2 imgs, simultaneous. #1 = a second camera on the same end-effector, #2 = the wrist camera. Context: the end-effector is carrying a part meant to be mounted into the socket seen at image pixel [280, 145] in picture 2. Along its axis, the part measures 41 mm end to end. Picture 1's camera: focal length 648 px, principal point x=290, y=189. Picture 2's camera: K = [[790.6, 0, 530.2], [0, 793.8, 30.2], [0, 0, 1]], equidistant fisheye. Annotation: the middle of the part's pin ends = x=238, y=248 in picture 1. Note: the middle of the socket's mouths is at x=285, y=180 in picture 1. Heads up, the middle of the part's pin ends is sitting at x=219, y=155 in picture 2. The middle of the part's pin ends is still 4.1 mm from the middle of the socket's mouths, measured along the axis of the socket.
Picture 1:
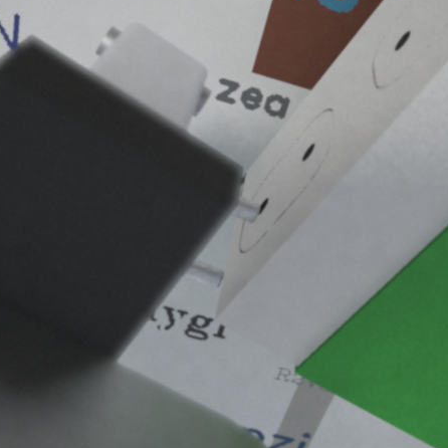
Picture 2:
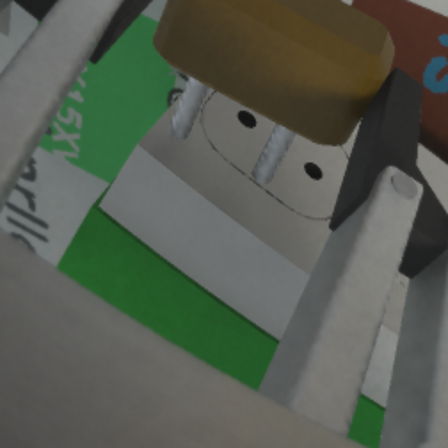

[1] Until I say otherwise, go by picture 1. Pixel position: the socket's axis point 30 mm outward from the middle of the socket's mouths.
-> x=177, y=111

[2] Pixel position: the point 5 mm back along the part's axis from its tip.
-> x=217, y=239

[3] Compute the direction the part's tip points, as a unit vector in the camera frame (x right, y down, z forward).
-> [0.90, 0.40, 0.20]

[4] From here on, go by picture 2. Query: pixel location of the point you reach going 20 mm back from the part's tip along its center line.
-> x=253, y=83

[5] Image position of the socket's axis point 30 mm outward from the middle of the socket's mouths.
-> x=354, y=58

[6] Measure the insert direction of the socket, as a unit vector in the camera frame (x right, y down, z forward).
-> [-0.66, 0.66, 0.35]

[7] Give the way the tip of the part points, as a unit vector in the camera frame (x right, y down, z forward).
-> [-0.53, 0.75, 0.38]

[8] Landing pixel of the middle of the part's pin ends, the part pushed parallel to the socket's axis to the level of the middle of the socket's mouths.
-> x=210, y=167

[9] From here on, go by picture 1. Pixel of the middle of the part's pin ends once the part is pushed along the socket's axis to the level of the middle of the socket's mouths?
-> x=253, y=257

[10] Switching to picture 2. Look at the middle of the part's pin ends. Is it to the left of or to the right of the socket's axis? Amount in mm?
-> Left, 8.7 mm

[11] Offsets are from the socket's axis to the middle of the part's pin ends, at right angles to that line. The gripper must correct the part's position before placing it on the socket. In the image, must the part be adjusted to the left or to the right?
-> To the right

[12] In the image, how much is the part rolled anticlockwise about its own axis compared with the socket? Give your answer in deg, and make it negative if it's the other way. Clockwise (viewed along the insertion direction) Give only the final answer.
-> +5

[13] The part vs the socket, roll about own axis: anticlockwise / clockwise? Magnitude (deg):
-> Anticlockwise, 5 degrees

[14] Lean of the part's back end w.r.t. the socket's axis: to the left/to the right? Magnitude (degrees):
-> Left, 9 degrees

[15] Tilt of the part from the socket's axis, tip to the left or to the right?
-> Right

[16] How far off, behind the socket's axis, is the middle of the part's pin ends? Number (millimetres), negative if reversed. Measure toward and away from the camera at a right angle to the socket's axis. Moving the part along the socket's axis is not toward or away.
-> -20.4

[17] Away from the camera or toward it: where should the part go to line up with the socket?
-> Away from it
